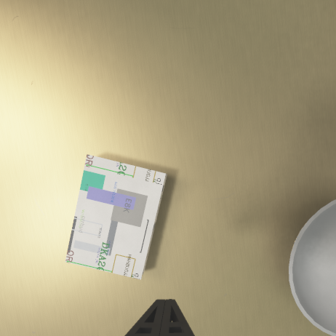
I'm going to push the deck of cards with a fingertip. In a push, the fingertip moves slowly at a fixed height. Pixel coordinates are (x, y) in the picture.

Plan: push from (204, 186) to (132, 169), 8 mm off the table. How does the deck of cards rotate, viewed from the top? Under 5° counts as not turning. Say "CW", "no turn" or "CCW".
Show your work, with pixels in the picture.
In the picture, it goes mostly left.
The center of mass is at (117, 216).
The push's line passes above the center of mass.
Pushing left, above the center of mass, turns it counterclockwise.
Answer: CCW
